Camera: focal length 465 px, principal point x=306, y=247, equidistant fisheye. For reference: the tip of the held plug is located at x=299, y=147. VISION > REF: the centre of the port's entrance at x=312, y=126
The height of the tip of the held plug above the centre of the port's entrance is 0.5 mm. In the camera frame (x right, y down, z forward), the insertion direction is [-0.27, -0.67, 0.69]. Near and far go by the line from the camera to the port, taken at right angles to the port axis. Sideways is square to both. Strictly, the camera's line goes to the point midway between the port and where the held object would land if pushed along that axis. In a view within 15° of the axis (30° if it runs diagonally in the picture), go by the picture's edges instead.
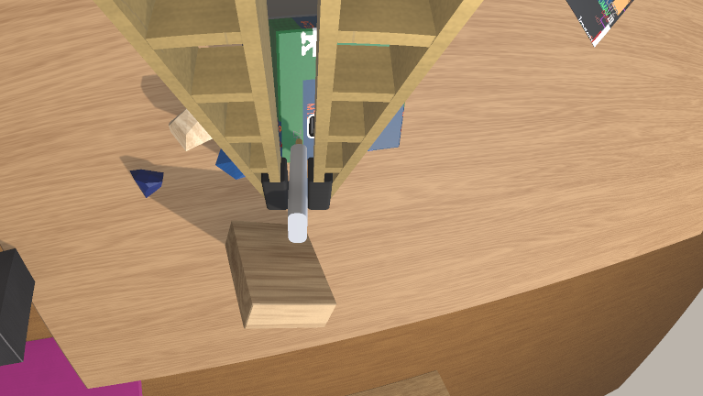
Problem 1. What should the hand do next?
Swing the held plug's rear end 14° right and 7° away from the camera, pivoting on its tip. Move the held plug 8.3 mm right and 5.1 mm toward the camera. Then push it straight in.
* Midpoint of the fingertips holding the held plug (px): x=298, y=197
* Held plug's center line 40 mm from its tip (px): x=297, y=215
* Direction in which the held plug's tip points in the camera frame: [0.00, -0.68, 0.73]
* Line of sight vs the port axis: 33°
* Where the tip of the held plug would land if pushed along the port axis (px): x=298, y=147
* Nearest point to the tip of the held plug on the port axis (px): x=313, y=127
